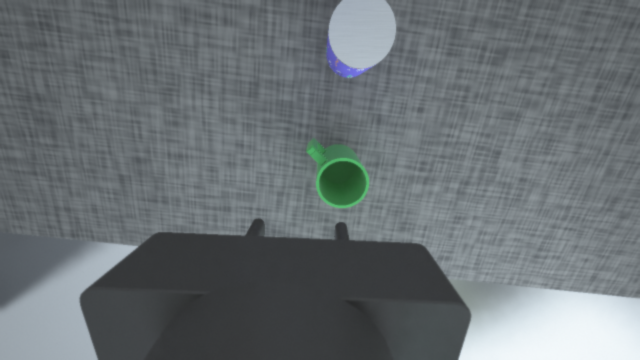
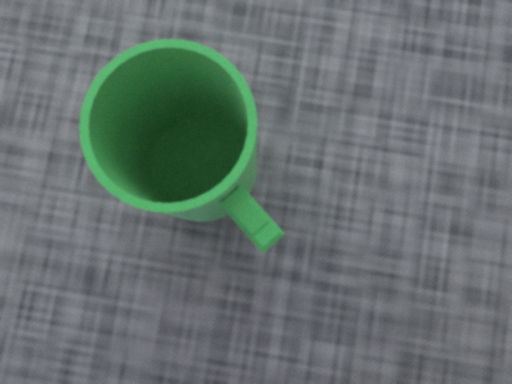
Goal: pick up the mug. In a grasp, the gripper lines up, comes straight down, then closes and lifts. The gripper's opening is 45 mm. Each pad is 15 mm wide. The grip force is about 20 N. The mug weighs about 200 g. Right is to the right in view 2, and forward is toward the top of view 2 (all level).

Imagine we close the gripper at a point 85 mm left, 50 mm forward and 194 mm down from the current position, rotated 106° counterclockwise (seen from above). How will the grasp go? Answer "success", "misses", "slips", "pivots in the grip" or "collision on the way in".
collision on the way in
